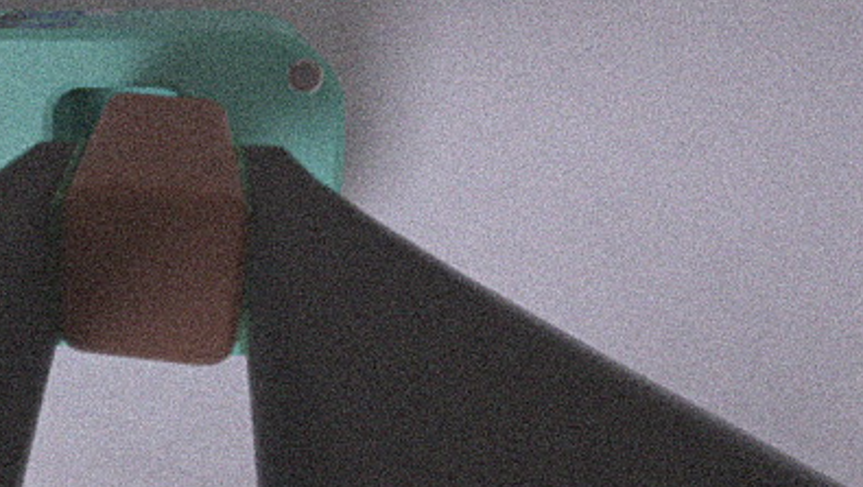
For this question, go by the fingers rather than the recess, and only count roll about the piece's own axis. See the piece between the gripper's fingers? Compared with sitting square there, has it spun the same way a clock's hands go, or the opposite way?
It has spun the same way as a clock's hands, by 4°.
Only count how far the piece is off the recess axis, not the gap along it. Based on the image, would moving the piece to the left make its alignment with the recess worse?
No
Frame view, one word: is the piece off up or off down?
up
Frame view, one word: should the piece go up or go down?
down
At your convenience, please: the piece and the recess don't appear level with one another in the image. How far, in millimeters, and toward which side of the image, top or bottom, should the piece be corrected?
Toward the bottom, 1.5 mm
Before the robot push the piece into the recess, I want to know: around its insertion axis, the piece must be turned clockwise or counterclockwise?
Counterclockwise
